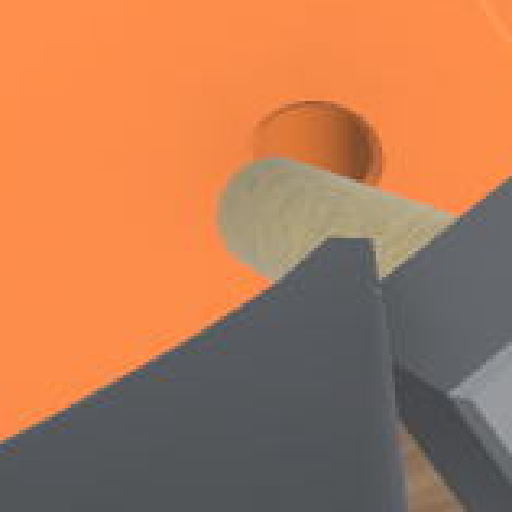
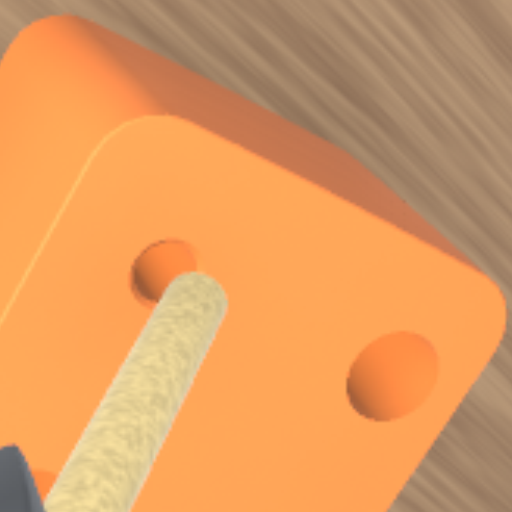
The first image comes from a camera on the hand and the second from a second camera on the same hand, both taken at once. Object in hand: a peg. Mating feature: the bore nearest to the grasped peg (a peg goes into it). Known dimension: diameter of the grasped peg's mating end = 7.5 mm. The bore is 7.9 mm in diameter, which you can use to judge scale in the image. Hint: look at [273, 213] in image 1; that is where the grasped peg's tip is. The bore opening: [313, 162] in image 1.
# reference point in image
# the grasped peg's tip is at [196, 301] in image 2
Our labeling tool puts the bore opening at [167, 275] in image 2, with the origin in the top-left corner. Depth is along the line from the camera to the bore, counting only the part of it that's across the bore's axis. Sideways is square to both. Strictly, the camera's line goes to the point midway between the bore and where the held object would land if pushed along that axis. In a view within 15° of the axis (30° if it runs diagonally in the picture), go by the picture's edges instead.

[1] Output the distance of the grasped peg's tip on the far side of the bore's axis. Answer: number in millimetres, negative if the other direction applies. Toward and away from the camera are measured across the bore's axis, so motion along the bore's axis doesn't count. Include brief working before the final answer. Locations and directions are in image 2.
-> Image 2: tip at [196, 301], bore at [167, 275]
Image 1: tip at [273, 213], bore at [313, 162]
Let g be the gap along the axis, d the offset away from image 2's camera, and s the offset to the right in image 2
s ≈ 1.0 mm
In image 2 it looks 4.5 mm out along the axis: 0.5 g + 0.87 d = 4.5
In image 1 it looks -2.6 mm across the axis (right is positive): -0.99 d + 0.11 s = -2.6
Solving: g = 4.2 mm, d = 2.7 mm
Answer: 2.7
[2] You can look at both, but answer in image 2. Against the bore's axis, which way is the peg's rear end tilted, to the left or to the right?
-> left
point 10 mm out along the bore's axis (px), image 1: [312, 247]
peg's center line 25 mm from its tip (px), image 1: [365, 256]
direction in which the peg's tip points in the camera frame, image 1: [-0.28, 0.05, 0.96]
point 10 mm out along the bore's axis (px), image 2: [192, 310]
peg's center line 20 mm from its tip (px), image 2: [154, 380]
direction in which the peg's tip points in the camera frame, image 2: [0.27, -0.59, 0.76]
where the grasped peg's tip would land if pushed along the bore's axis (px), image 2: [185, 286]
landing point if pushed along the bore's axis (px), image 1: [275, 178]
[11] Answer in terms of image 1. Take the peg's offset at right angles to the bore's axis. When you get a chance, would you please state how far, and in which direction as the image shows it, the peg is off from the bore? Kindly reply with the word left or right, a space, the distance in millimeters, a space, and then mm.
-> left 2.6 mm
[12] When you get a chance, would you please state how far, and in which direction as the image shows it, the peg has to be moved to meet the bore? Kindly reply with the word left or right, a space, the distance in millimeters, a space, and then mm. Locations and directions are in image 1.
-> right 2.6 mm
